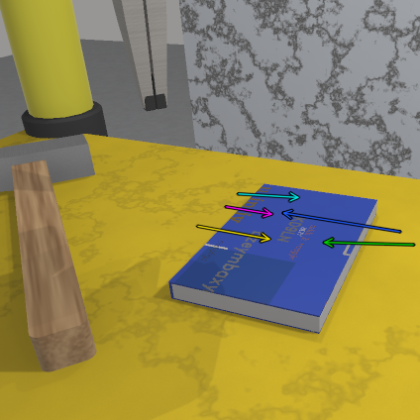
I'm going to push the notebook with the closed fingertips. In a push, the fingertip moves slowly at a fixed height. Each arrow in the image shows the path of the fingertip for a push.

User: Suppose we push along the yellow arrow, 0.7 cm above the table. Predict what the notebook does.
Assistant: It slides along with almost no turn.
